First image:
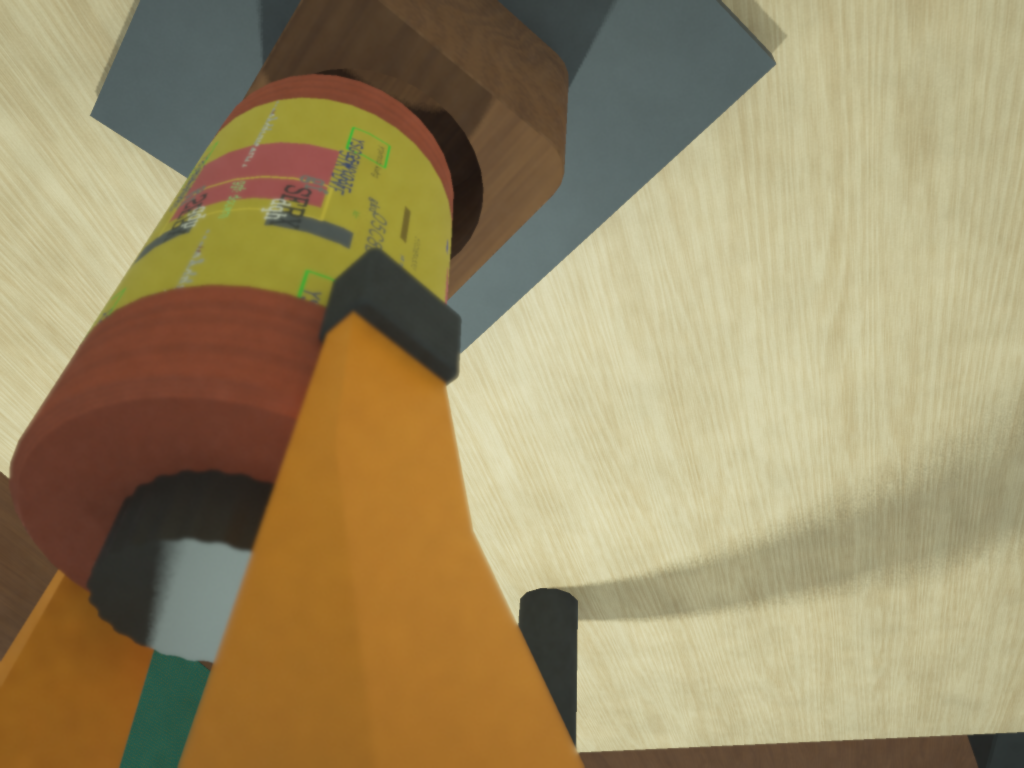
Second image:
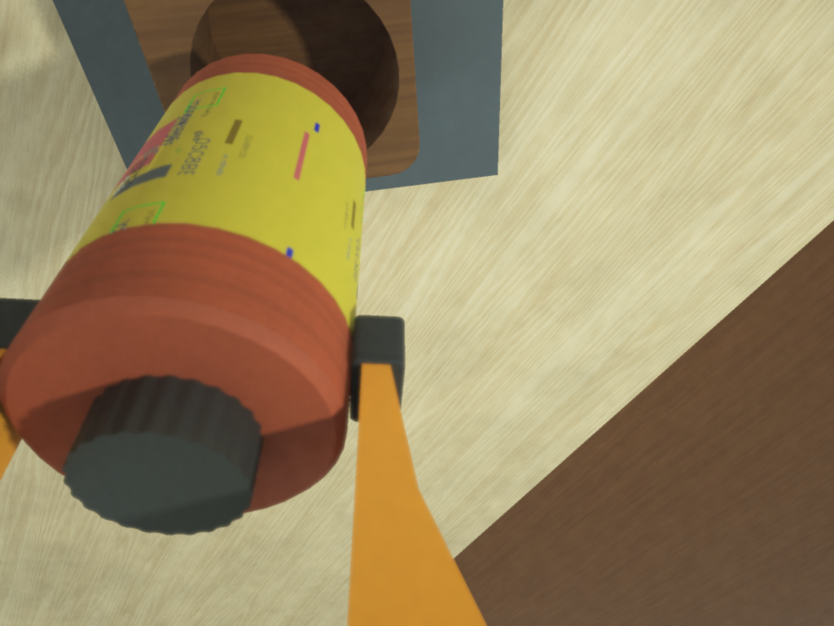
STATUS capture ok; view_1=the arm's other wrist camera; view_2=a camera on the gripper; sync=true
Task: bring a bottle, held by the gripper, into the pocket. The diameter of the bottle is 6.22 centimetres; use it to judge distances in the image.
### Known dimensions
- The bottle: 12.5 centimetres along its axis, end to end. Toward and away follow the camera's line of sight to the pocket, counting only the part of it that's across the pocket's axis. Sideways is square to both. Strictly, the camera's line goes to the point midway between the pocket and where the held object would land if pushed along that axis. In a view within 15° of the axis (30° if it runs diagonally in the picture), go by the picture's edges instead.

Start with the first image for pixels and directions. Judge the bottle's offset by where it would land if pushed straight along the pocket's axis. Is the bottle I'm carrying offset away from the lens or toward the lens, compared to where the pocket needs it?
It's offset toward the lens.

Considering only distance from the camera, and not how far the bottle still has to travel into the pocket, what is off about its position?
It is too close to the camera

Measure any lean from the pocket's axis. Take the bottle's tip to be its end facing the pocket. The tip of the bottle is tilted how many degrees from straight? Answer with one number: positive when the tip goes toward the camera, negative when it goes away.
-5°

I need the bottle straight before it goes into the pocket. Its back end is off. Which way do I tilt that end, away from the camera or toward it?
Away from the camera.

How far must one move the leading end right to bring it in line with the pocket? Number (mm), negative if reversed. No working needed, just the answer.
7

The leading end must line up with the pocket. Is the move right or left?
Right

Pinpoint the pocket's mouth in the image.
(367, 185)

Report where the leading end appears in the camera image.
(336, 191)

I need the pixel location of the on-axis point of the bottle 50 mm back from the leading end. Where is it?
(301, 300)

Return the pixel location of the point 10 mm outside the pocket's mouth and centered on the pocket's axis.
(360, 202)

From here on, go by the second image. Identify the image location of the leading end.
(270, 150)

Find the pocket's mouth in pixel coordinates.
(297, 82)

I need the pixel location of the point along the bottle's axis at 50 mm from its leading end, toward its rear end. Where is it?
(241, 238)

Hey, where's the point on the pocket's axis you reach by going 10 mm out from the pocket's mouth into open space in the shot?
(297, 94)

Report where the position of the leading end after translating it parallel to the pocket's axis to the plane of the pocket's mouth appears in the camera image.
(273, 111)

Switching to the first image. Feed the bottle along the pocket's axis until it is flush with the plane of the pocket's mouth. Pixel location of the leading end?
(359, 142)

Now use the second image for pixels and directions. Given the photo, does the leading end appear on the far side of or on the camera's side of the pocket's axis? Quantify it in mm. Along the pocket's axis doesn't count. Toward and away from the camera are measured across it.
Far side, 12 mm

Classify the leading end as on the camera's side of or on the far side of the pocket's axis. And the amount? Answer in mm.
Far side, 12 mm

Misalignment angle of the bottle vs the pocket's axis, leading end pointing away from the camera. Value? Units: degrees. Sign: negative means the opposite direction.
1
